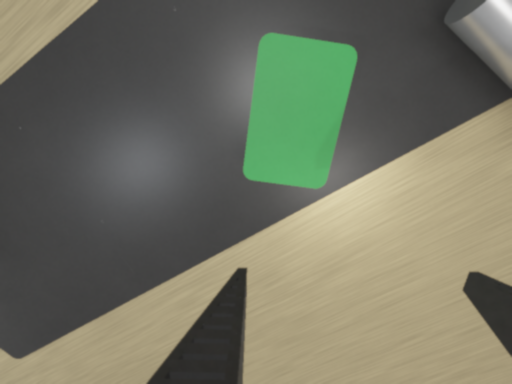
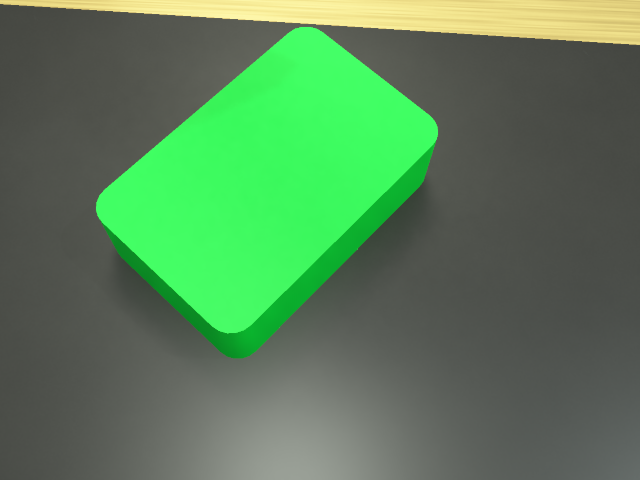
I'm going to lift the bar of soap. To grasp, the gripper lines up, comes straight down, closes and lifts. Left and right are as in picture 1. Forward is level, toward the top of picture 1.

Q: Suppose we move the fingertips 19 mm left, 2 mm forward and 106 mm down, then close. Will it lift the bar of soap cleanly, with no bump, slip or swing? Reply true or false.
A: false

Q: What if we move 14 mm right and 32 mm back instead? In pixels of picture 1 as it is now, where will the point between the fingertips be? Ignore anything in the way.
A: (376, 334)

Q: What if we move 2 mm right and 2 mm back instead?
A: (359, 282)

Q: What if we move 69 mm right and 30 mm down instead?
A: (469, 241)
